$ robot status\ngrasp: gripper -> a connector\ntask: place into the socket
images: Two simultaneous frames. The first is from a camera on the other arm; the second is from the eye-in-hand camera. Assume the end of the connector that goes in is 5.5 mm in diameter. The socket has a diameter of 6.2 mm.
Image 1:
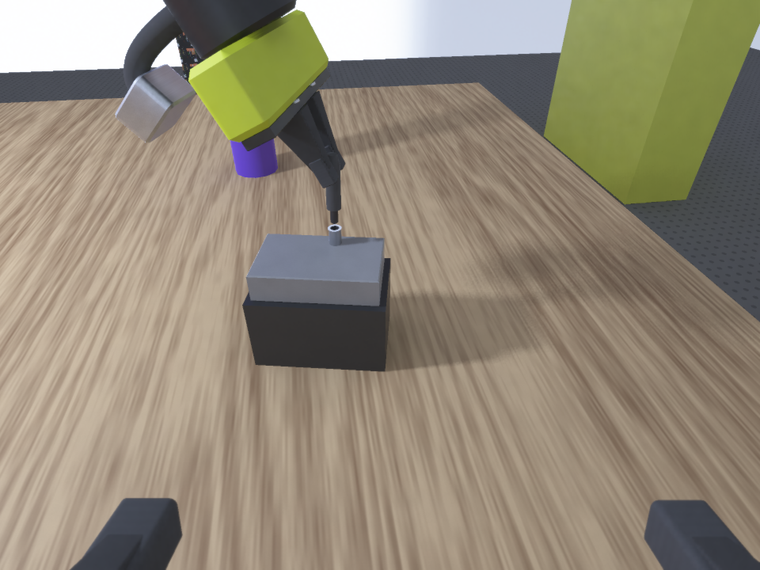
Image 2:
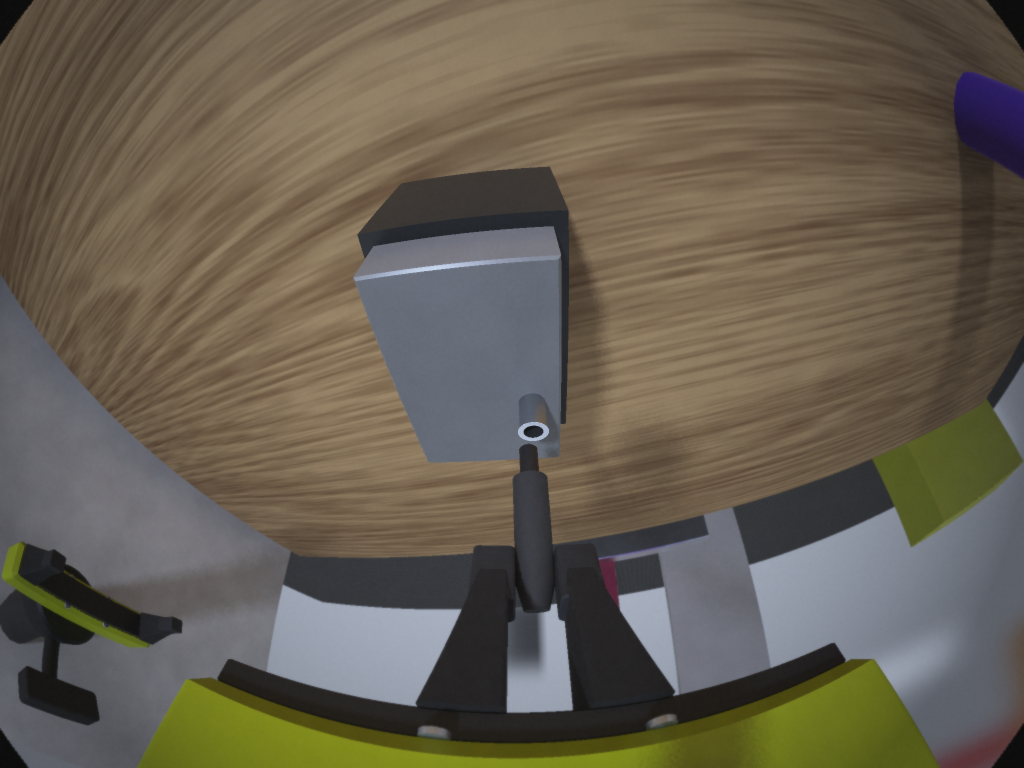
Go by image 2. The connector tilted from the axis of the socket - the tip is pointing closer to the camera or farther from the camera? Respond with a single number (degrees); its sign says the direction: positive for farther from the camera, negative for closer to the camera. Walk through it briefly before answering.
Tip at [528, 447]
30 mm back along its center line: [533, 542]
If it were straight, that would be at [531, 541]
The difference has a component of 0.9 px farther from the camera
At about 1.35 px/mm, that's 0.9 / 1.35 = 0.7 mm
Its back end leans asin(0.7 / 30) = 1° that way, so its tip points closer to the camera
=> -1
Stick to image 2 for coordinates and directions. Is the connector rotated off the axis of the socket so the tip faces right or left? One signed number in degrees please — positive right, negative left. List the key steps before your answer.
Tip at [528, 447]
30 mm back along its center line: [533, 542]
If it were straight, that would be at [531, 541]
The difference has a component of 1.9 px right
At about 3.89 px/mm, that's 1.9 / 3.89 = 0.5 mm
Its back end leans asin(0.5 / 30) = 1° that way, so its tip points left
=> -1
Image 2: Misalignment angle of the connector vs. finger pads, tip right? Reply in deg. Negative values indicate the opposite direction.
-1
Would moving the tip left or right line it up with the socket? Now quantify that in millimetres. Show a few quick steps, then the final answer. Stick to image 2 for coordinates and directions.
Tip at [528, 447], socket at [533, 431]
Gap along the axis ≈ 5.4 mm
Pushed straight in, it lands at [527, 432]
Its miss has a component of 5.9 px left
Scale that way ≈ 3.25 px/mm
Offset = 5.9 / 3.25 = 1.8 mm
=> Right, 1.8 mm
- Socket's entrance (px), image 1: [334, 228]
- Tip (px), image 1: [334, 222]
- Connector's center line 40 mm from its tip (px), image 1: [332, 166]
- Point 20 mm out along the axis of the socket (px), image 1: [332, 201]
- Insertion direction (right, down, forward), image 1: [0.00, 0.80, 0.60]
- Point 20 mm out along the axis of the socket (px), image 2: [536, 488]
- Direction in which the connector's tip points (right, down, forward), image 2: [-0.02, -0.73, 0.68]
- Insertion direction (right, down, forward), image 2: [0.00, -0.72, 0.70]
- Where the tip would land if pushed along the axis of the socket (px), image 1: [334, 229]
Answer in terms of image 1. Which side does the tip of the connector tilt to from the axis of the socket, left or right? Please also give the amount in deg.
Left, 1 degree
